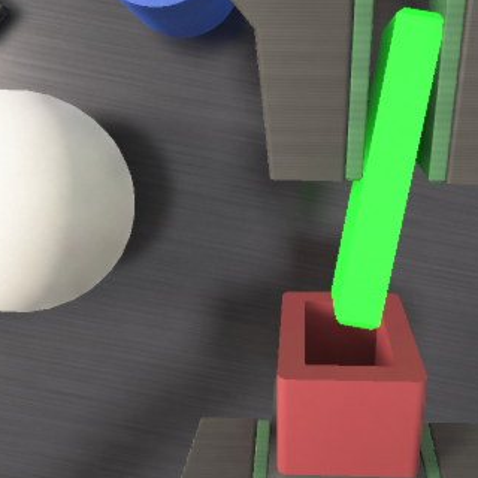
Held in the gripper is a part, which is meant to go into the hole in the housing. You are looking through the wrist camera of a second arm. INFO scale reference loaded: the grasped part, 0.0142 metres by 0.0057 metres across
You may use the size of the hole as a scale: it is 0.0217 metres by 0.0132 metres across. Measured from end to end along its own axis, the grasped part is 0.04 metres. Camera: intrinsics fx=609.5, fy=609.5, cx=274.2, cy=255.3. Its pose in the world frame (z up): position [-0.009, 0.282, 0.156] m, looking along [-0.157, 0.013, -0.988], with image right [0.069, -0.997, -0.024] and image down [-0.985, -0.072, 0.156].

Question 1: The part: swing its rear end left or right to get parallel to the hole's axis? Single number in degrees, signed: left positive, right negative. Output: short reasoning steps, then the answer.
Leading end at [352, 312]
30 mm back along its center line: [396, 99]
If it were straight, that would be at [362, 97]
The difference has a component of 35.0 px right
At about 7.83 px/mm, that's 35.0 / 7.83 = 4.5 mm
Its rear end leans asin(4.5 / 30) = 9° that way, so its leading end points left
Final answer: 9
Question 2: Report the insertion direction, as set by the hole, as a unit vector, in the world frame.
[-0.98, -0.07, -0.21]
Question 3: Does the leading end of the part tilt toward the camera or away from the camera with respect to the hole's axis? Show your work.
If it were straight, the part would be seen about 64° from end-on
It's seen about 74° from end-on
Its rear end leans 74 - 64 = 10° away from the camera, so its leading end points toward the camera
Final answer: Toward
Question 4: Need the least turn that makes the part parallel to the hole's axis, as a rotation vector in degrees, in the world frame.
[-1, -9, 9]
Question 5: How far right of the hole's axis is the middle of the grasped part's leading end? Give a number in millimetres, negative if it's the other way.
0.9
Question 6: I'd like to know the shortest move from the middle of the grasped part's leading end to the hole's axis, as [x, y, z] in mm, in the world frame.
[1.9, 0.1, -8.8]
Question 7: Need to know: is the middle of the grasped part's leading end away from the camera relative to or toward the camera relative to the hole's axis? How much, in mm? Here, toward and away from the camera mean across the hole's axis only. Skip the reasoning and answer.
Toward, 8.9 mm
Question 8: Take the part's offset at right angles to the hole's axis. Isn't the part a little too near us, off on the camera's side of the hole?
Yes
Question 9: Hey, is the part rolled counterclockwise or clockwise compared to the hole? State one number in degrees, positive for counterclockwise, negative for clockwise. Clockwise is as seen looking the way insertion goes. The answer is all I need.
-1
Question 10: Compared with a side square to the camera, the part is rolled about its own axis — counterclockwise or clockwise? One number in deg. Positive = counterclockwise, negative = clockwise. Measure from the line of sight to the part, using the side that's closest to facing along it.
8
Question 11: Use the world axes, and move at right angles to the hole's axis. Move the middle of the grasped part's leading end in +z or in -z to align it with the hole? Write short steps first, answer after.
Move right ≈ -0.9 mm, along [0.04, -0.99, 0.11]
Move away from the camera ≈ 8.9 mm, along [0.21, -0.09, -0.97]
z: -0.9 × 0.11 + 8.9 × -0.97 = -8.7 mm
Final answer: -z
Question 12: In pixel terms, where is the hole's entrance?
[345, 330]
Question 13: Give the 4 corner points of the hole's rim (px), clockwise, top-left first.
[304, 301], [378, 302], [396, 366], [305, 364]
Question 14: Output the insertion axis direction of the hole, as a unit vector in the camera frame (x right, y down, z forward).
[0.00, 0.93, 0.36]
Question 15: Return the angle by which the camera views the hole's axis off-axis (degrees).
62°
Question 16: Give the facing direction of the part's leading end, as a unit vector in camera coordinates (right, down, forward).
[-0.17, 0.96, 0.20]
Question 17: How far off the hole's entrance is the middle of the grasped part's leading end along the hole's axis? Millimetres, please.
7.6 mm
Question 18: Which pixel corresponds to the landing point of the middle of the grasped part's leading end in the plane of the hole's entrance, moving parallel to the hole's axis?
[350, 359]
